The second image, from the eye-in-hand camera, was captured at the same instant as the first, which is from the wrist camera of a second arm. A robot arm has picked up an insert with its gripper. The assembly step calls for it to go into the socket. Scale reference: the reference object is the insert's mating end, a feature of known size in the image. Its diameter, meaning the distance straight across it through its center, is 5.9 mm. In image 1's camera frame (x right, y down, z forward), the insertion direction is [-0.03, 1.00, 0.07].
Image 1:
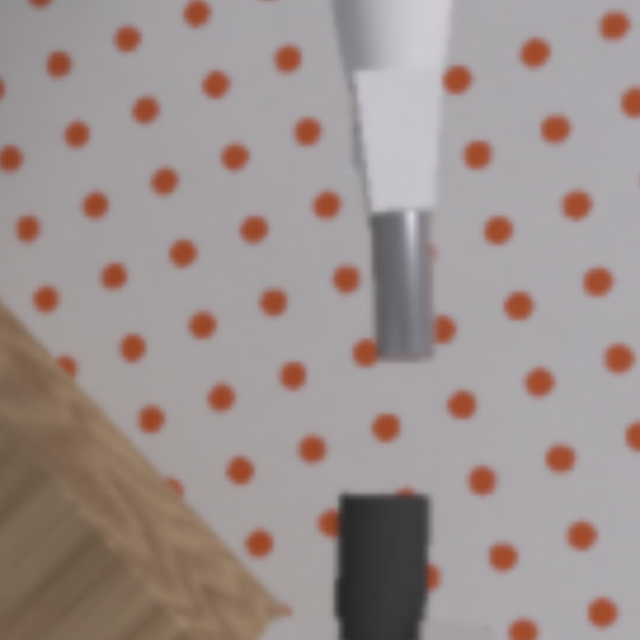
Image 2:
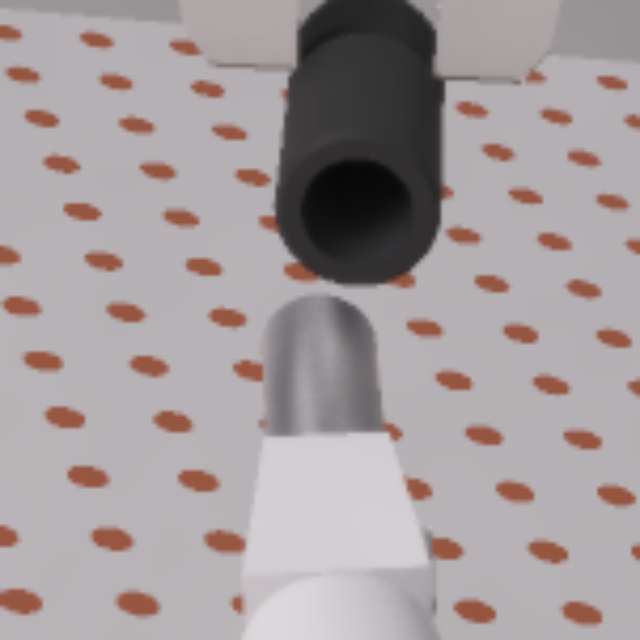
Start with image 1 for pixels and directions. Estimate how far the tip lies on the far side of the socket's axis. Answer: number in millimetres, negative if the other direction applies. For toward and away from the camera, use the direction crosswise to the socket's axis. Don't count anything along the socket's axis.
1.5
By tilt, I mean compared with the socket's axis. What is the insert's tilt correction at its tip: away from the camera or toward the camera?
The tip needs 6.0° away from the camera.
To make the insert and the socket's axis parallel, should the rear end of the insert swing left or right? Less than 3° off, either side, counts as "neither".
right
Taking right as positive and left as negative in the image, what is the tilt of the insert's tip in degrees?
4.4°
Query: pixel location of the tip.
(406, 357)
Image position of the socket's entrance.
(384, 494)
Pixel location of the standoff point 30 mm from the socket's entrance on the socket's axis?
(396, 188)
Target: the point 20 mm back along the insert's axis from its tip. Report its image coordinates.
(397, 159)
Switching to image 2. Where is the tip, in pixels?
(318, 342)
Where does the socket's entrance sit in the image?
(357, 212)
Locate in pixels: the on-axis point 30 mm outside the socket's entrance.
(340, 460)
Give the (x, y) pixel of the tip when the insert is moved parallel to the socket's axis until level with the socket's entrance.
(327, 236)
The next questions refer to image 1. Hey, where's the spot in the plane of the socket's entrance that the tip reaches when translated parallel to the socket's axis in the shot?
(400, 494)
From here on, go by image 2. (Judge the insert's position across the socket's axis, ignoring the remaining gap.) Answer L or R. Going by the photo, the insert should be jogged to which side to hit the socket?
R
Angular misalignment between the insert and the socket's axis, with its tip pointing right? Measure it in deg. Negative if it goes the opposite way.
-4.6
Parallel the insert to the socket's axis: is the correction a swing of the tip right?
yes
